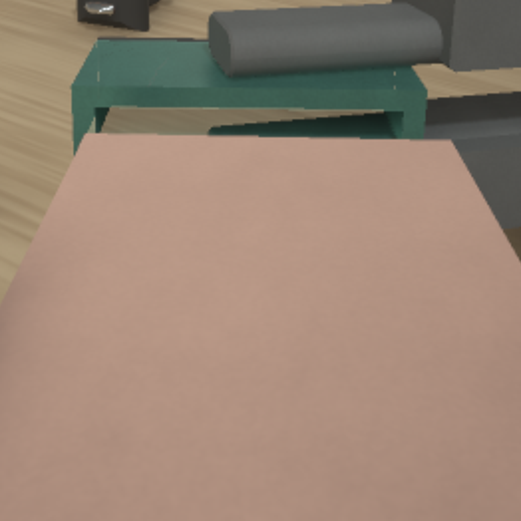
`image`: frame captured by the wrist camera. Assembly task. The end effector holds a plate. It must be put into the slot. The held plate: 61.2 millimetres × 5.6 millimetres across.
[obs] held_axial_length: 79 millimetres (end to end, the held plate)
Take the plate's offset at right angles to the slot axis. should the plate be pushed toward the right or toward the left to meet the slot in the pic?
toward the left
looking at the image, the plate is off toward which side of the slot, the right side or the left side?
the right side
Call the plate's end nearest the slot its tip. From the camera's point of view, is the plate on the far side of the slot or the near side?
The near side
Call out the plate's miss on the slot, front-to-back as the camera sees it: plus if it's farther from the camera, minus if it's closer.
-8 mm
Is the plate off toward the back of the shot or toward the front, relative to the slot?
Toward the front
